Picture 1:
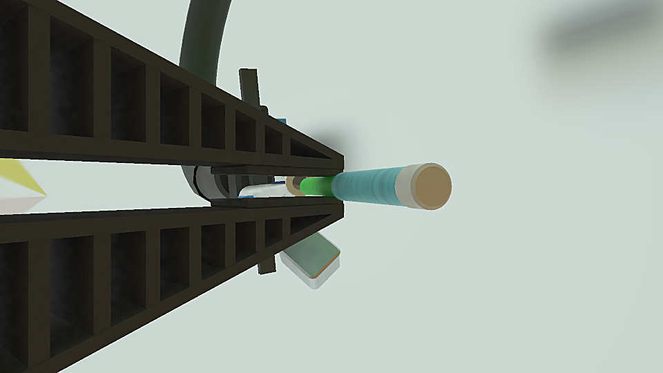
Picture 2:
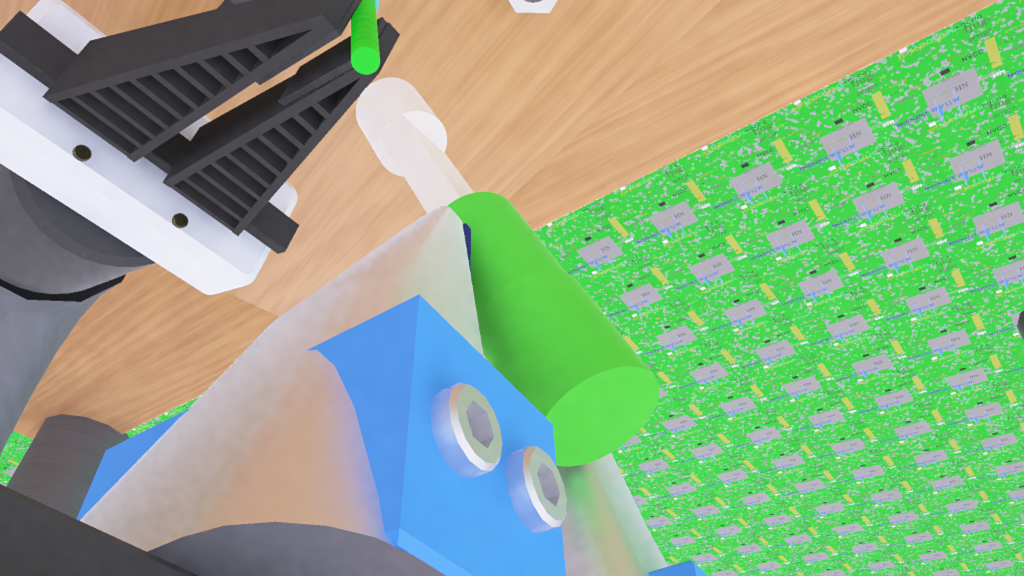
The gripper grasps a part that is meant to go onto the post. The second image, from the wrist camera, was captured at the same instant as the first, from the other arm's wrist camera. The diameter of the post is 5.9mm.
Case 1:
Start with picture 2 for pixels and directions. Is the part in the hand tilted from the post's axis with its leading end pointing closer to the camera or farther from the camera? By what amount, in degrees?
Closer, 0.6 degrees
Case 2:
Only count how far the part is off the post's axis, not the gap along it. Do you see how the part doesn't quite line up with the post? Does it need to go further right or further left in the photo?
It needs to go further left.
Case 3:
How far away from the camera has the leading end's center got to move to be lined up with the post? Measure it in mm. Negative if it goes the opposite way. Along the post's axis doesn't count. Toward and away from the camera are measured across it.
1
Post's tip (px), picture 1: (308, 186)
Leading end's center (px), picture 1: (300, 182)
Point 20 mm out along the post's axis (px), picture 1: (294, 186)
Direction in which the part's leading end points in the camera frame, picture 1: [0.13, 0.17, -0.98]
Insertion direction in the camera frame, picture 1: [0.31, 0.00, -0.95]
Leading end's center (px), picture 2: (388, 108)
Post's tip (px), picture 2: (365, 60)
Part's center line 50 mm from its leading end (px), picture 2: (497, 268)
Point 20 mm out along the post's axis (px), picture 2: (367, 102)
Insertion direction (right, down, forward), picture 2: [-0.17, -0.62, 0.77]
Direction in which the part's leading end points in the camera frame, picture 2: [-0.41, -0.59, 0.70]
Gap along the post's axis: 25 mm
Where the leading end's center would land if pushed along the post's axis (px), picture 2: (383, 55)
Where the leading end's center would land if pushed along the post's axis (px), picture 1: (317, 181)
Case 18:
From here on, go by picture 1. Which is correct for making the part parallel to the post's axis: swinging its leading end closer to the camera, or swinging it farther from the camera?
Farther
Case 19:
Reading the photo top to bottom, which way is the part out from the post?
Toward the top
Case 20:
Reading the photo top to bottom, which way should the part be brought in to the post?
Toward the bottom
